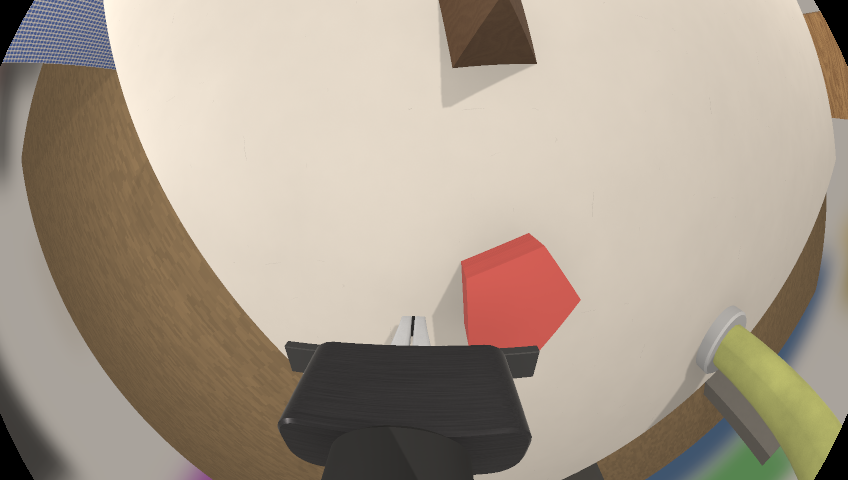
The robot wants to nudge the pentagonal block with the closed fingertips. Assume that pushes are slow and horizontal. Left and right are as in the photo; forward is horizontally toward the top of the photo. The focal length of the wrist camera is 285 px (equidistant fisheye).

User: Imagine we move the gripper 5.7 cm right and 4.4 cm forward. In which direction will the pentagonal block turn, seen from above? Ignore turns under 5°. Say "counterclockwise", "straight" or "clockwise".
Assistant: clockwise

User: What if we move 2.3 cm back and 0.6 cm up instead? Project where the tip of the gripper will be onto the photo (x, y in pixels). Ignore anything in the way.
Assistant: (413, 352)

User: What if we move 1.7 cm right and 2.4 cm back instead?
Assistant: (438, 347)
